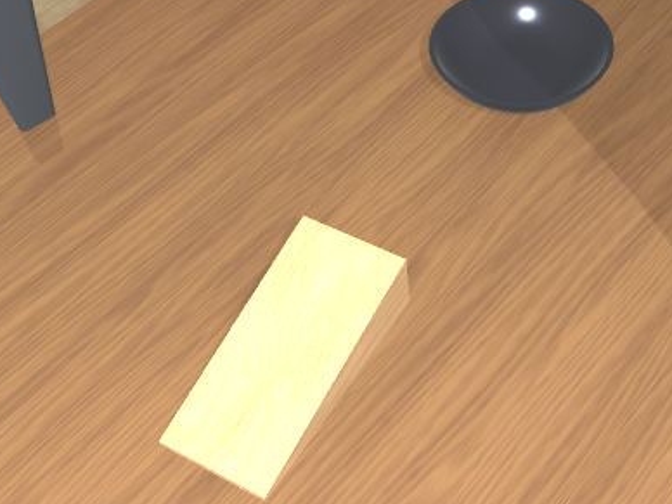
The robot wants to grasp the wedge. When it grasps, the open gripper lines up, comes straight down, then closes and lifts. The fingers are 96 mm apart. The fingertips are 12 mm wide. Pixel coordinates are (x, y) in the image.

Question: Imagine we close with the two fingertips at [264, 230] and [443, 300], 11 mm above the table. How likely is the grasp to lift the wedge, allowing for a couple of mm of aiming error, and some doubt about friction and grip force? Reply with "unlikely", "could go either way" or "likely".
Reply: likely
